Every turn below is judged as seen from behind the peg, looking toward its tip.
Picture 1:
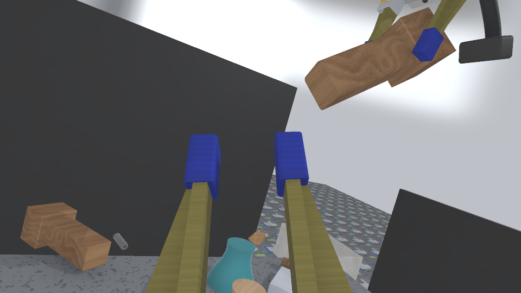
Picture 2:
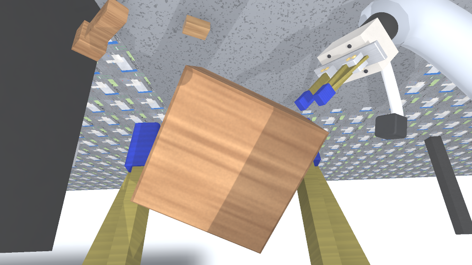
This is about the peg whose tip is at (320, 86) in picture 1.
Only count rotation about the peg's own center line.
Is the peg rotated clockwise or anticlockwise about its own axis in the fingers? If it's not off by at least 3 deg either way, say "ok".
Clockwise
